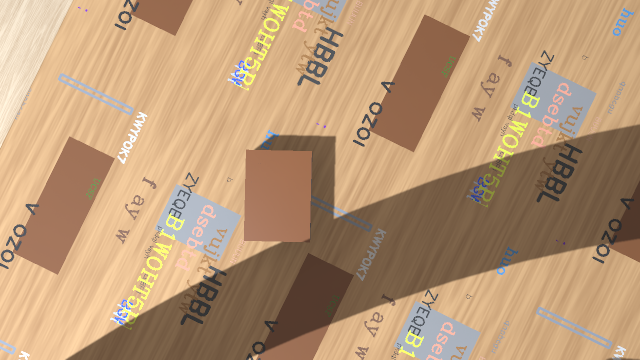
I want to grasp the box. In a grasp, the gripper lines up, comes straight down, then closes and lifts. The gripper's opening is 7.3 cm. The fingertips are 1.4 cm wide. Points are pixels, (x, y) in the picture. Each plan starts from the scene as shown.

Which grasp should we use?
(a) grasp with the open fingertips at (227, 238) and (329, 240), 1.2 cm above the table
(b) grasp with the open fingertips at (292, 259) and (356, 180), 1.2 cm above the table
(a)

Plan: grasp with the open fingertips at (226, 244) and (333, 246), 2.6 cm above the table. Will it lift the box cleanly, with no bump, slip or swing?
No

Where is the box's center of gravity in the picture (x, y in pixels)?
(279, 195)

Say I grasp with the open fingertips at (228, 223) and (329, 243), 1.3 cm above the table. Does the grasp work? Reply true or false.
true

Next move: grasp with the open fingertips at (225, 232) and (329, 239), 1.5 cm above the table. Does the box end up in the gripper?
Yes.

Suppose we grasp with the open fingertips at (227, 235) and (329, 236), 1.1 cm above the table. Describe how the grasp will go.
It's held firmly, and lifts cleanly.
